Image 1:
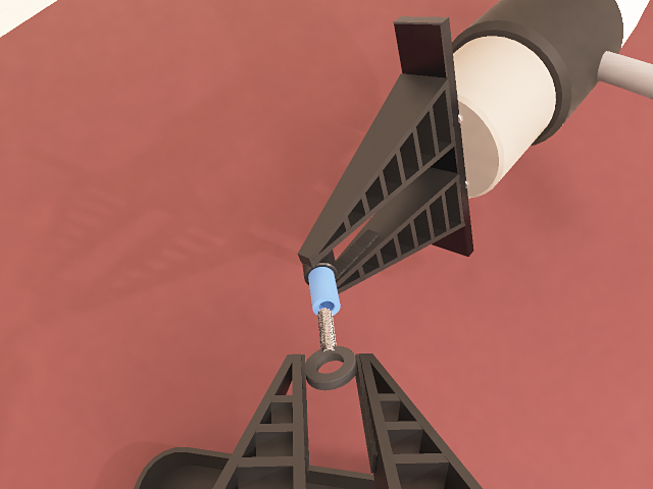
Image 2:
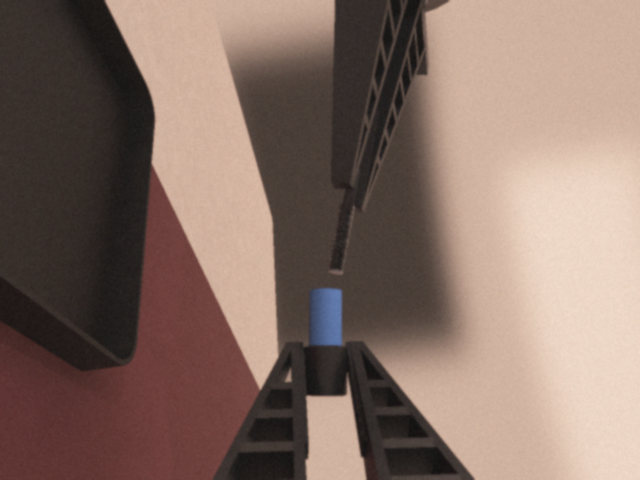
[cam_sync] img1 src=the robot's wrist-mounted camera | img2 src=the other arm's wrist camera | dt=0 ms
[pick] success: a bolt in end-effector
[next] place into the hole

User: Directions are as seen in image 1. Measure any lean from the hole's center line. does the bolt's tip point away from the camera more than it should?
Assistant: yes
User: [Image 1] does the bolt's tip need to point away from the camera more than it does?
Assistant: no
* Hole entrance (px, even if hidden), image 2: (325, 290)
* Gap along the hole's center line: 6 mm
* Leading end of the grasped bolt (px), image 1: (325, 313)
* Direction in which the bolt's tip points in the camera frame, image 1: [-0.05, -0.46, 0.89]
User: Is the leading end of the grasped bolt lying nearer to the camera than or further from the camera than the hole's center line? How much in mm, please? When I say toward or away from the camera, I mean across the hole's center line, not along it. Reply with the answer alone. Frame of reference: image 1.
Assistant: 3 mm nearer
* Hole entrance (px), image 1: (326, 307)
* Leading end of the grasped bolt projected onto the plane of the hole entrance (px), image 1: (323, 301)
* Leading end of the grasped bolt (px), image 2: (335, 272)
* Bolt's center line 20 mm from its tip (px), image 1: (328, 351)
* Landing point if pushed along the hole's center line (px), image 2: (335, 291)
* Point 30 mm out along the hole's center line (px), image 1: (338, 376)
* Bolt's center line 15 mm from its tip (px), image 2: (343, 226)
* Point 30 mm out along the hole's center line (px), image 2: (325, 196)
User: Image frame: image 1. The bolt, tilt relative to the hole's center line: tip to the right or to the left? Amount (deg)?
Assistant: 2° right
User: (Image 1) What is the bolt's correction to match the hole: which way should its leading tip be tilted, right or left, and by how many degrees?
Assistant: Left, 2 degrees
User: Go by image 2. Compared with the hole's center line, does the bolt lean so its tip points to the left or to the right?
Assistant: Left
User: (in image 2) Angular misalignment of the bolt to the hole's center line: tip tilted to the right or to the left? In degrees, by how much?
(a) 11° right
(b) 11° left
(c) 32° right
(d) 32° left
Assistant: b
